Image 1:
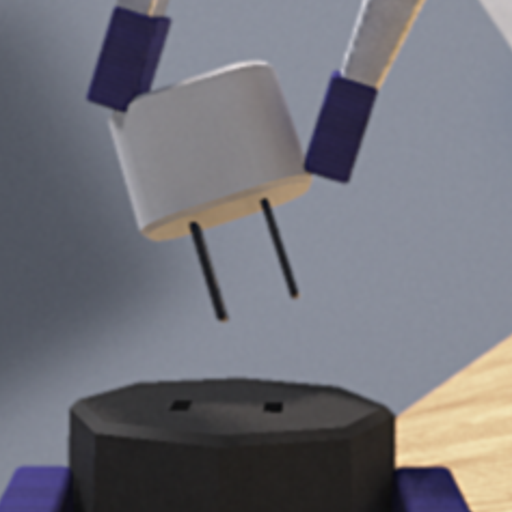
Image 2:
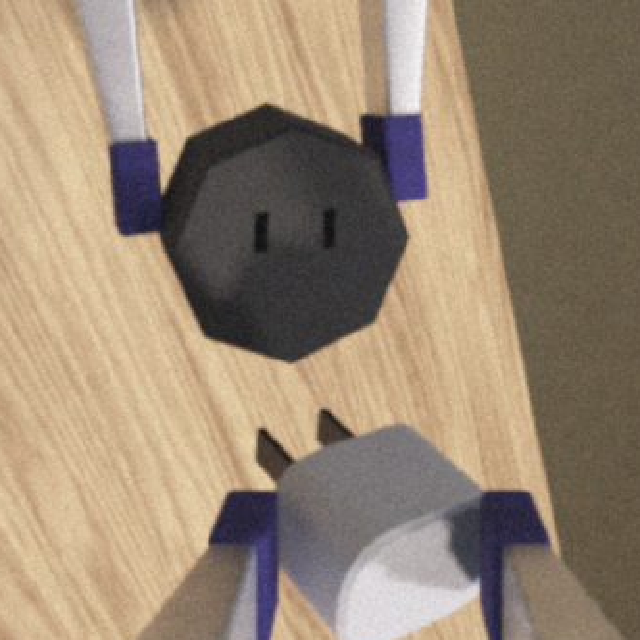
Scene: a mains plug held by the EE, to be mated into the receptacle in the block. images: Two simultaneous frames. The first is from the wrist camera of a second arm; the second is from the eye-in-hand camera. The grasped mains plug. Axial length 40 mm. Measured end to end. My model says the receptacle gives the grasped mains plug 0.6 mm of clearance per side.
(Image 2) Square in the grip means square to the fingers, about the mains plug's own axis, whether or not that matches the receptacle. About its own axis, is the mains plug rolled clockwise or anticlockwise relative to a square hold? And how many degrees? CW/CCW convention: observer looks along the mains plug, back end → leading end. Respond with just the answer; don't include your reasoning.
7 degrees clockwise
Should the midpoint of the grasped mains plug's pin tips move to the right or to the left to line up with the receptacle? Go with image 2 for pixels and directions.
Right
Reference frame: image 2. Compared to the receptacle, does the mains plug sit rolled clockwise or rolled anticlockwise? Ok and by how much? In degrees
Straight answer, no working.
0 degrees
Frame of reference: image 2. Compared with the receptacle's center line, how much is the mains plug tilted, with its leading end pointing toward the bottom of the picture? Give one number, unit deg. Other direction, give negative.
-10
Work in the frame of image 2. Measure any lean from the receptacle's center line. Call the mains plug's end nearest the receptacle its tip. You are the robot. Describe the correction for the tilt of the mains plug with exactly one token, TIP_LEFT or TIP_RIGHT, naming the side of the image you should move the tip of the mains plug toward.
TIP_RIGHT
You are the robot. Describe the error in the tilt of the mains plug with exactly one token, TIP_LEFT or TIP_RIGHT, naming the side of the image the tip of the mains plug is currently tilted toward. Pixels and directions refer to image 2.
TIP_LEFT
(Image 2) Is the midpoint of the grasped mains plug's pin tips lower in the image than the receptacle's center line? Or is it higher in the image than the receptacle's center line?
Lower
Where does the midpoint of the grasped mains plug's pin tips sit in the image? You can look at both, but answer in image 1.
[259, 309]
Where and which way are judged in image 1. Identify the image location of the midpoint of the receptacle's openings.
[227, 406]
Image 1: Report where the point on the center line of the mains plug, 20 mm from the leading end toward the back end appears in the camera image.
[224, 197]
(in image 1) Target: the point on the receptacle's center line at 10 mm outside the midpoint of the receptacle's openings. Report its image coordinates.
[227, 332]
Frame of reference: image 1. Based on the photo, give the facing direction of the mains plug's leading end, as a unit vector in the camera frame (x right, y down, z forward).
[0.30, 0.91, -0.30]
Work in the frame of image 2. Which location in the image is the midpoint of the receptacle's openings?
[295, 230]
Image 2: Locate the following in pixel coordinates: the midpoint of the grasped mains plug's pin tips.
[289, 432]
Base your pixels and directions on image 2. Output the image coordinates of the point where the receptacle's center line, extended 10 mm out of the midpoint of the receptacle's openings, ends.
[308, 245]
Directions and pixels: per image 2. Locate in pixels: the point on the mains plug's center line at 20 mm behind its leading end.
[353, 498]
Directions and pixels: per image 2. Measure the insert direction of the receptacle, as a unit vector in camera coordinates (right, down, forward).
[-0.29, -0.15, 0.94]
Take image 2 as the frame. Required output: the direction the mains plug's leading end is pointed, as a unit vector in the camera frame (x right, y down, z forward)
[-0.58, -0.29, 0.76]
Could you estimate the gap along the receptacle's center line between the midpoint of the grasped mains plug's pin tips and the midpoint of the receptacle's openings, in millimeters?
10
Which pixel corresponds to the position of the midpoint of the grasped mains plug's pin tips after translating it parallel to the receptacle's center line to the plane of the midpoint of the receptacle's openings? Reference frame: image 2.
[278, 408]
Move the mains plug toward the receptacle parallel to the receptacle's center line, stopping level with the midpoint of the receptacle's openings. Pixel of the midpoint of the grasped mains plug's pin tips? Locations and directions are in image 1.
[259, 368]
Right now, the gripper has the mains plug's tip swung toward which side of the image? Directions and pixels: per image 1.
Right
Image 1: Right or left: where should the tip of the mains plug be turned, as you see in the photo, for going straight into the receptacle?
left
